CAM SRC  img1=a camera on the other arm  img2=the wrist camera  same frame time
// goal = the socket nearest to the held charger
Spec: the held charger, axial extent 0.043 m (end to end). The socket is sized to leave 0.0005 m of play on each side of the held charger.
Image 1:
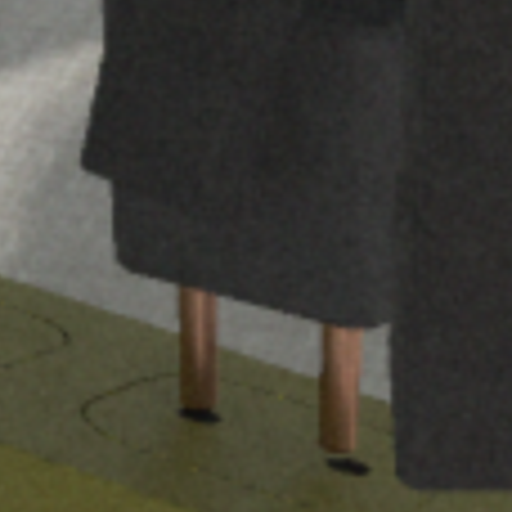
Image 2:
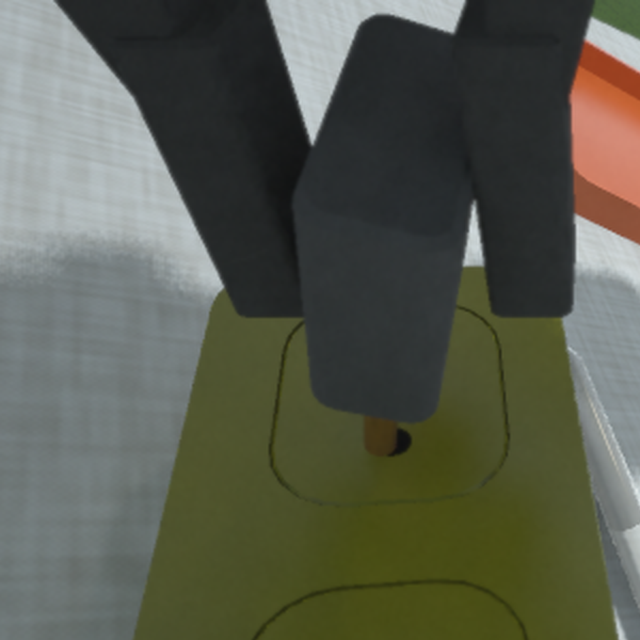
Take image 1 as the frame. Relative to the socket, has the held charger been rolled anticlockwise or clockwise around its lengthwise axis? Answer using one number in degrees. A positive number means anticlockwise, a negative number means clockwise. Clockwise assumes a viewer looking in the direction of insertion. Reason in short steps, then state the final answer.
Across its leading end, its midline runs from x=185, y=401 to x=352, y=453
Matched to the socket, that would run from x=176, y=407 to x=360, y=447
So it's rolled about 9° clockwise
Answer: -9
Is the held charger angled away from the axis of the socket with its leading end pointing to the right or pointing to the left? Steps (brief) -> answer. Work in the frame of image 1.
Leading end at x=266, y=426
30 mm back along its center line: x=270, y=139
If it were straight, that would be at x=319, y=138
The difference has a component of 47.4 px to the left
At about 9.89 px/mm, that's 47.4 / 9.89 = 4.8 mm
Its tail end leans asin(4.8 / 30) = 9° that way, so its leading end points to the right
Answer: Right
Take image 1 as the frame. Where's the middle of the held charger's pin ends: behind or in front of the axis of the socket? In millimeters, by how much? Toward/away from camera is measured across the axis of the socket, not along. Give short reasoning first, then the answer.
Image 1: leading end at x=266, y=426, socket at x=272, y=440
Image 2: leading end at x=391, y=391, socket at x=393, y=392
Let g be the gap along the axis, d the offset away from image 1's camera, and s the offset to the right in image 1
s ≈ -1.0 mm
In image 1 it looks 1.3 mm out along the axis: 0.95 g + 0.31 d = 1.3
In image 2 it looks -0.2 mm across the axis (right is positive): -0.97 d - 0.24 s = -0.2
Solving: g = 1.2 mm, d = 0.5 mm
Answer: Behind, 0.5 mm
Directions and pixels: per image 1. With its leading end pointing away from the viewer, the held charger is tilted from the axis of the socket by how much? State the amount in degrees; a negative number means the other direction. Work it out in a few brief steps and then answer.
If it were straight, the held charger would be seen about 73° from end-on
It's seen about 67° from end-on
Its tail end leans 73 - 67 = 6° toward the viewer, so its leading end points away from the viewer
Answer: 6
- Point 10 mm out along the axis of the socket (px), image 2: x=383, y=340
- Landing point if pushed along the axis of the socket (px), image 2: x=392, y=397
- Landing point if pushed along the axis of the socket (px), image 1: x=264, y=437
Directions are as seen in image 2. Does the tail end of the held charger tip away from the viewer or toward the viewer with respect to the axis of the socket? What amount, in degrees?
Toward, 8°
